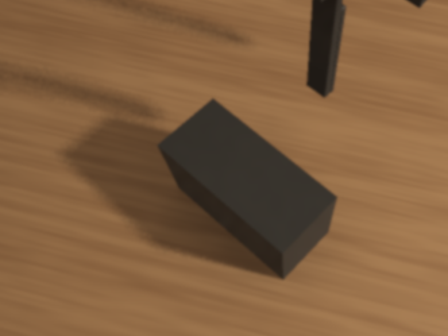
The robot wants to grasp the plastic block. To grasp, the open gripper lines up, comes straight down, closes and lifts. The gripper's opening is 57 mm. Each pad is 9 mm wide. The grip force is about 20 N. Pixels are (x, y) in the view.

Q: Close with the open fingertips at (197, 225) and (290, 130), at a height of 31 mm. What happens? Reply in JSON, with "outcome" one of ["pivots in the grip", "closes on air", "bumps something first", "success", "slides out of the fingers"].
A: {"outcome": "success"}
